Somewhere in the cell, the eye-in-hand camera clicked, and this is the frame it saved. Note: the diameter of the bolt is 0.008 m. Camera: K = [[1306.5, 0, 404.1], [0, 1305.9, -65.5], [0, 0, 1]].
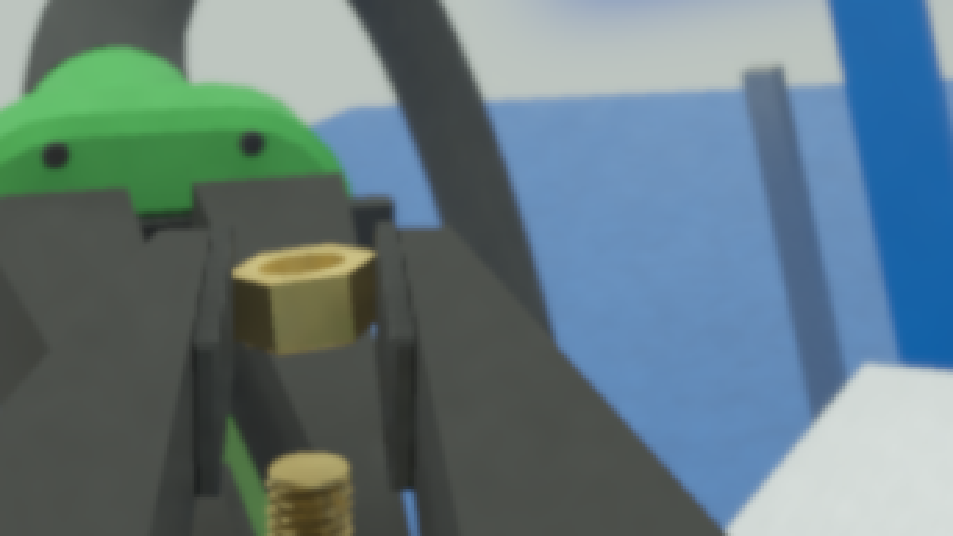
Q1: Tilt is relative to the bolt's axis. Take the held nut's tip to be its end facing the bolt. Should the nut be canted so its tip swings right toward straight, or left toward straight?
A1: Left
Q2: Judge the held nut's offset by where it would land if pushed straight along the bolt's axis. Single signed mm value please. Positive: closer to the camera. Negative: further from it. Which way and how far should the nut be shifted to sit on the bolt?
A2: 6.6
